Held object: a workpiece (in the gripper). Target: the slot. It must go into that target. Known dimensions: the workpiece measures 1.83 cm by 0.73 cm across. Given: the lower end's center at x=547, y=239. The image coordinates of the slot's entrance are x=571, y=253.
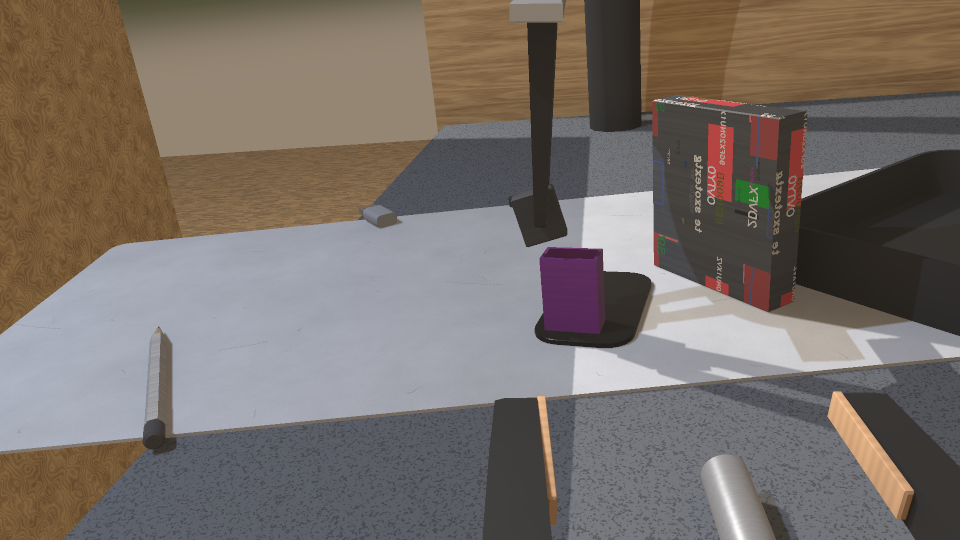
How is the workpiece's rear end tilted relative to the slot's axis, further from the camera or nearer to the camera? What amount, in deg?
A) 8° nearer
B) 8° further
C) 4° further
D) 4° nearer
C

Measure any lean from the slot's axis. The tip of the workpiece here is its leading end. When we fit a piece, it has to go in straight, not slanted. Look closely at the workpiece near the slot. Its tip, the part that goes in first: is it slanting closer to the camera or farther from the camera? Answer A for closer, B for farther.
A

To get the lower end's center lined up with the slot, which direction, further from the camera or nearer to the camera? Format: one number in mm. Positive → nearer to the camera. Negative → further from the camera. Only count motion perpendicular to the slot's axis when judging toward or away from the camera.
2

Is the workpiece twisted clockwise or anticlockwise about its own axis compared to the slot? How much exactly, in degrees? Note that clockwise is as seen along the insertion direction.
13° anticlockwise

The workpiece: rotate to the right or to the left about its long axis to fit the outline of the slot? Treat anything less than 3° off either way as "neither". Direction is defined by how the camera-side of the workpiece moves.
Left

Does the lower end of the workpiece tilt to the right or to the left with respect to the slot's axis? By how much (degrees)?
14° right

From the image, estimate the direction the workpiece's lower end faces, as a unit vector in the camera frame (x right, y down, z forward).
[0.33, 0.90, 0.30]

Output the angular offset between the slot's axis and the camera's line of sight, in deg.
69

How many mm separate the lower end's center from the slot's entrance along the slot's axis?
7 mm

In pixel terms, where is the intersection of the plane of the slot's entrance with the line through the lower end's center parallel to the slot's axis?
x=548, y=253

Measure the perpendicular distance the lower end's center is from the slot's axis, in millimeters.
10
